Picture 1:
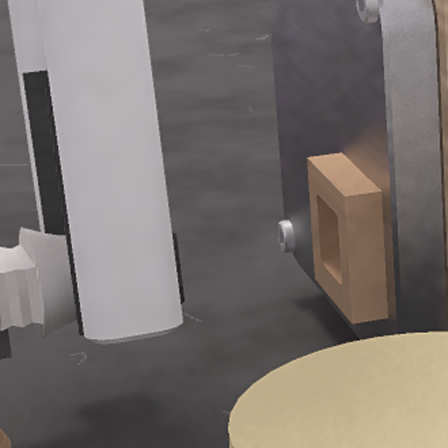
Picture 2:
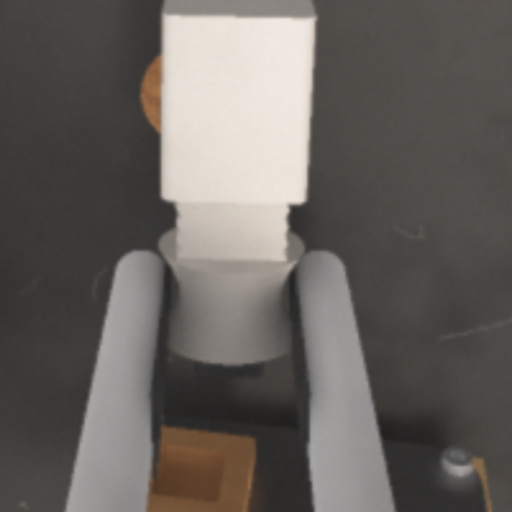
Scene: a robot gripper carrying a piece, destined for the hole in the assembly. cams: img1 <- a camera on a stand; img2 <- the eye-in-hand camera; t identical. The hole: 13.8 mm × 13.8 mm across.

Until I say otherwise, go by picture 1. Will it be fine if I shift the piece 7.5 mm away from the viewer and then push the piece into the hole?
Not yet. That move goes the wrong way. Turn the piece 8° clockwise, as seen from its rear end. Shift the piece 7.5 mm toward the viewer. Then push it straight in.
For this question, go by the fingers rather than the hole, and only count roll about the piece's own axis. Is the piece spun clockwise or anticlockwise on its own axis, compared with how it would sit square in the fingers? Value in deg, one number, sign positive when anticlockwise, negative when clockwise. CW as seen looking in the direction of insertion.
0
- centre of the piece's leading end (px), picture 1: [173, 261]
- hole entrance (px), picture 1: [329, 239]
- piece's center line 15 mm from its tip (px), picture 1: [91, 274]
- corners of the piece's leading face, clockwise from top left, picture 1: [163, 222], [176, 234], [184, 302], [171, 287]
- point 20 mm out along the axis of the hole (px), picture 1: [223, 255]
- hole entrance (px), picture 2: [190, 472]
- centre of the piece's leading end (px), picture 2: [228, 356]
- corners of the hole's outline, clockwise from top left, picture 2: [164, 444], [227, 452], [217, 502], [150, 494]
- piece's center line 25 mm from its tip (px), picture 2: [231, 247]
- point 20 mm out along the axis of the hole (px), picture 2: [191, 392]
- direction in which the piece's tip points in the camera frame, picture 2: [-0.02, 0.96, 0.29]
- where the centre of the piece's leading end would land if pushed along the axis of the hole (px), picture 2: [225, 468]
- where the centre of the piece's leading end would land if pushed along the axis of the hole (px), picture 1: [319, 239]
